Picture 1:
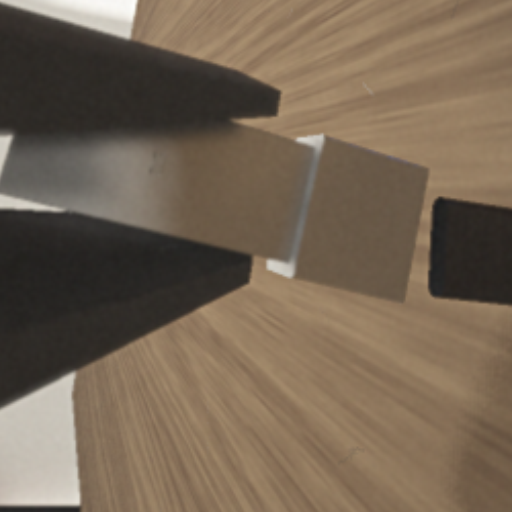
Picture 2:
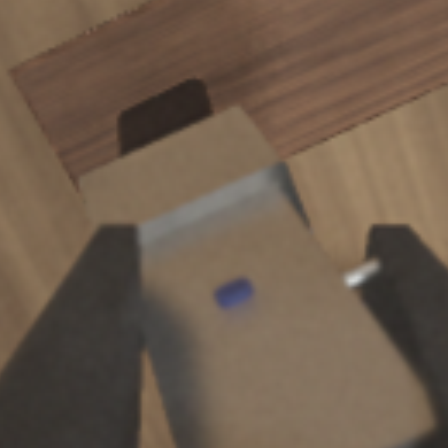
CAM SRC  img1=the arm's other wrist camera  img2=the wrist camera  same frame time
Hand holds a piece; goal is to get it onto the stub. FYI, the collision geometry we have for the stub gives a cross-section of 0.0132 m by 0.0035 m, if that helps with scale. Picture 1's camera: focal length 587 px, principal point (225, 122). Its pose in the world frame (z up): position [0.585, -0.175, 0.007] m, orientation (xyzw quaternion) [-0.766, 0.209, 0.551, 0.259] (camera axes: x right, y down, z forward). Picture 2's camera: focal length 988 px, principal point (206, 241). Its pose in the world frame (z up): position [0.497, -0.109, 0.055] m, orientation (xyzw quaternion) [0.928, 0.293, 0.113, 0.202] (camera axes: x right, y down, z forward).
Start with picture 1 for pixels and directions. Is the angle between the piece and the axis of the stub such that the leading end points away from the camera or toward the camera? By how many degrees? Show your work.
Leading end at (399, 232)
30 mm back along its center line: (195, 176)
If it were straight, that would be at (188, 203)
The difference has a component of 1.9 px toward the camera
At about 1.82 px/mm, that's 1.9 / 1.82 = 1.0 mm
Its rear end leans asin(1.0 / 30) = 2° that way, so its leading end points away from the camera
So: 2° away
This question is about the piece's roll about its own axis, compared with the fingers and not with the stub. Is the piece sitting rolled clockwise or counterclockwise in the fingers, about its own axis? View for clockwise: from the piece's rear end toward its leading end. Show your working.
Across its leading end, its midline runs from (386, 298) to (412, 168)
Square in the fingers, that would run from (374, 289) to (426, 172)
So it's rolled about 22° counterclockwise
So: Counterclockwise
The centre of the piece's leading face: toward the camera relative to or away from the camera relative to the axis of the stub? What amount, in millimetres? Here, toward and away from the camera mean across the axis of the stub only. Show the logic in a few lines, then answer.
Picture 1: leading end at (399, 232), stub at (437, 246)
Picture 2: leading end at (173, 175), stub at (177, 200)
Let g be the gap along the axis, d the offset away from picture 1's camera, and s the offset downward in picture 1
s ≈ -1.2 mm
In picture 1 it looks 5.0 mm out along the axis: 0.81 g + 0.59 d + 0.01 s = 5.0
In picture 2 it looks -2.7 mm out along the axis: 0.41 g - 0.88 d + 0.23 s = -2.7
Solving: g = 3.1 mm, d = 4.2 mm
So: 4.2 mm away
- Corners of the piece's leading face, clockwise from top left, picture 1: (394, 168), (431, 167), (405, 305), (369, 293)
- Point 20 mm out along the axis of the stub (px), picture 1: (298, 228)
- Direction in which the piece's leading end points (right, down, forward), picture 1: [0.92, 0.28, 0.27]
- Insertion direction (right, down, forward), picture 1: [0.95, 0.17, 0.26]
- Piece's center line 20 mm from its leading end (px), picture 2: (216, 260)
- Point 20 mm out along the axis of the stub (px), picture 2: (191, 291)
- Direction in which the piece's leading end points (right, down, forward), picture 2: [-0.21, -0.42, 0.88]
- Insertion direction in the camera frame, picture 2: [-0.09, -0.44, 0.89]
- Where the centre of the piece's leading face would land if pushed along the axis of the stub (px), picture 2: (172, 163)
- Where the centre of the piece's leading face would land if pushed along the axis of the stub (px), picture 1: (419, 235)
